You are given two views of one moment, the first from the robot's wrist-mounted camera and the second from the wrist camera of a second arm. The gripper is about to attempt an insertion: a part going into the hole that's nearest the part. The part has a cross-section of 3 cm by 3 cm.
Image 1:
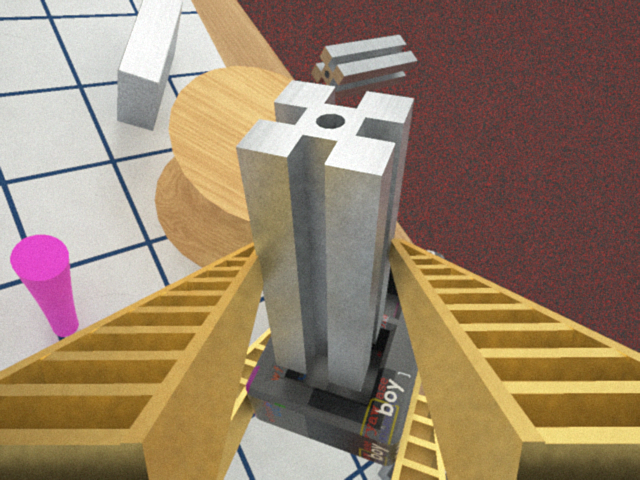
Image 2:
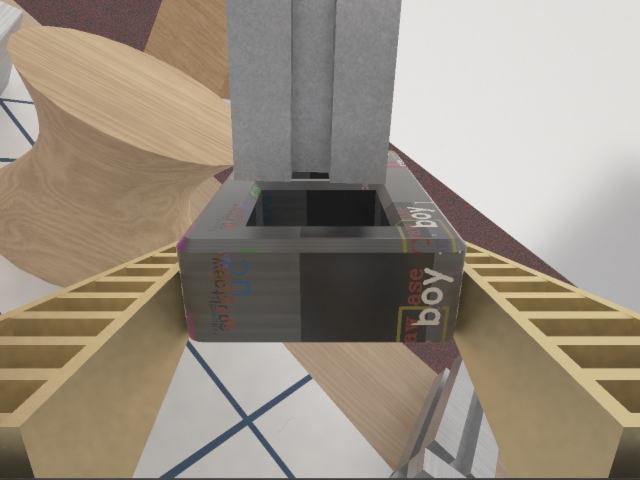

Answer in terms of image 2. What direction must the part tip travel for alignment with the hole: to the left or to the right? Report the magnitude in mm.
right, 1.8 mm
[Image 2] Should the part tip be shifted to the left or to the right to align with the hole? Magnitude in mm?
right, 1.8 mm
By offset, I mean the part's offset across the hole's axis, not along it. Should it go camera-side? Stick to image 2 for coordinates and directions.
No.
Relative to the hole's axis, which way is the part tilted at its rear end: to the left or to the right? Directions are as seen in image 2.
right
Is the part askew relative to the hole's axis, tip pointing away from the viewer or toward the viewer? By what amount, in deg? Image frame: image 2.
0°
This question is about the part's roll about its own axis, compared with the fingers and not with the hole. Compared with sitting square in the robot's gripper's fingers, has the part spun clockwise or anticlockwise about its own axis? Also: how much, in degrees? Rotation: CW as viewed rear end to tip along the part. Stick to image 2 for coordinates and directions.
clockwise, 19°
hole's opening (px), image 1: [339, 350]
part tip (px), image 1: [331, 341]
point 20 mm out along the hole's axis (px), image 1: [338, 319]
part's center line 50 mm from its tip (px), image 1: [331, 245]
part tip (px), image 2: [310, 165]
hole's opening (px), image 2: [318, 200]
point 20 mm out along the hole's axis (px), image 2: [318, 115]
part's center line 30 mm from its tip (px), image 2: [313, 18]
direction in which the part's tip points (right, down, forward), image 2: [-0.03, 0.92, 0.39]
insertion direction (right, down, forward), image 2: [0.00, 0.92, 0.39]
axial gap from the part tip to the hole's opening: 9.3 mm
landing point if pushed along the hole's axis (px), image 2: [310, 203]
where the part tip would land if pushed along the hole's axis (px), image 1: [332, 354]
